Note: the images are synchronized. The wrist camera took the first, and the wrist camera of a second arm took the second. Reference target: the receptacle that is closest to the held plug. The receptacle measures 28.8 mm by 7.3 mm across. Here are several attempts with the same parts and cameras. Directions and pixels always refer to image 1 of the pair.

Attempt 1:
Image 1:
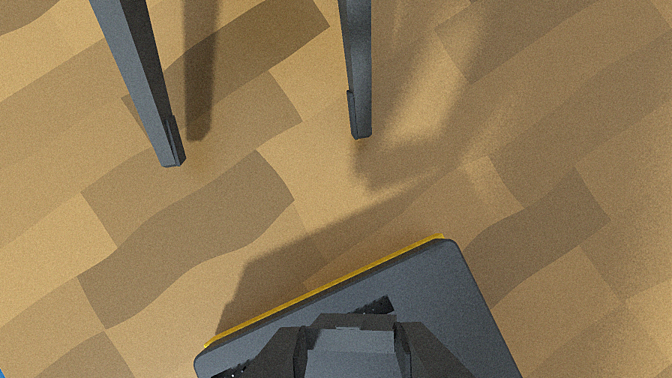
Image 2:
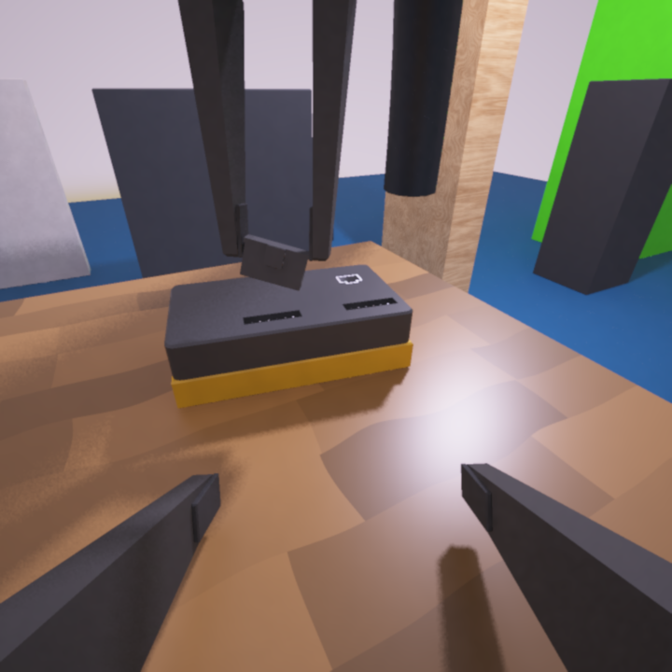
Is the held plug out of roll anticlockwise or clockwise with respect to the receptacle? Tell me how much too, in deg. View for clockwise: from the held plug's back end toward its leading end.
Clockwise, 22.1°

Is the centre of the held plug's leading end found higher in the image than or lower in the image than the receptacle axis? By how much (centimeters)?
Higher, 0.2 cm

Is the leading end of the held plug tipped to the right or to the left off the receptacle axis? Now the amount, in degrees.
Right, 13.8°

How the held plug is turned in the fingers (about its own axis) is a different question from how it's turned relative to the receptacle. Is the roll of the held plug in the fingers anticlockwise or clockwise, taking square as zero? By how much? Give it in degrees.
Anticlockwise, 0.7°

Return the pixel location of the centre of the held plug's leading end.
[358, 322]

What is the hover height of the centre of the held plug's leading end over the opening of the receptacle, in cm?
2.1 cm

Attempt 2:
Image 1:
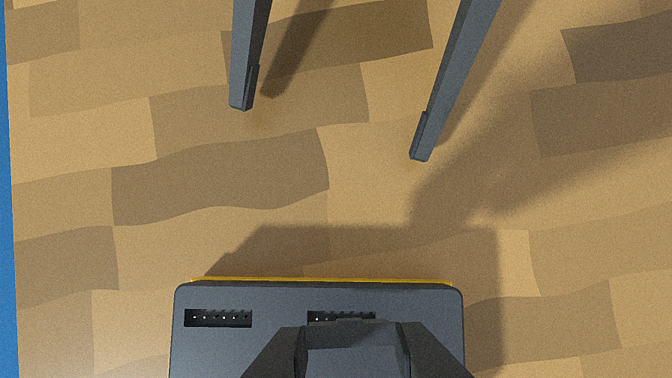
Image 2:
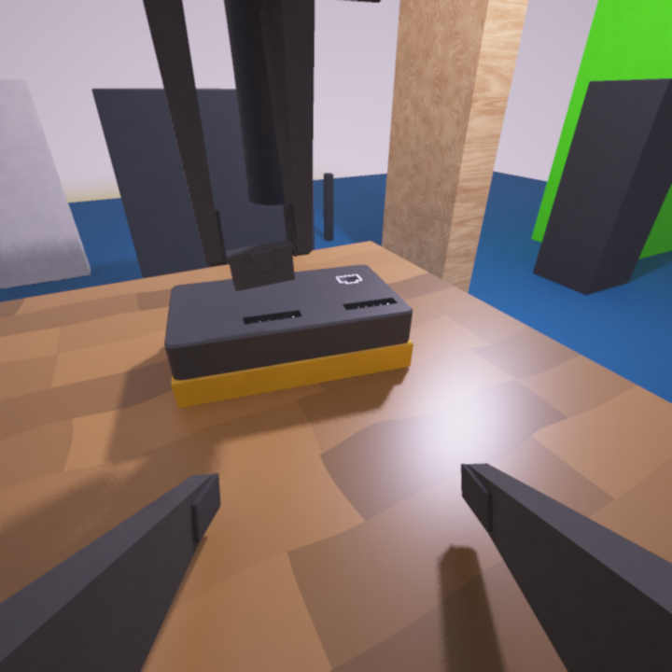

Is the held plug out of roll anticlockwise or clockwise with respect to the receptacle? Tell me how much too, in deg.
Anticlockwise, 3.1°

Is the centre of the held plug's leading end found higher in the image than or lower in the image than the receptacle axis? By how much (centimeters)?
0.0 cm

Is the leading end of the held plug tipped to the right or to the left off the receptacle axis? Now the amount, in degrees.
Left, 3.6°

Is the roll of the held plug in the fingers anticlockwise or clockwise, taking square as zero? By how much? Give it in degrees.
Anticlockwise, 0.1°

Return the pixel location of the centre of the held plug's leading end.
[347, 329]

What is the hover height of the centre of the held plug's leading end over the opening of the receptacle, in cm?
1.9 cm
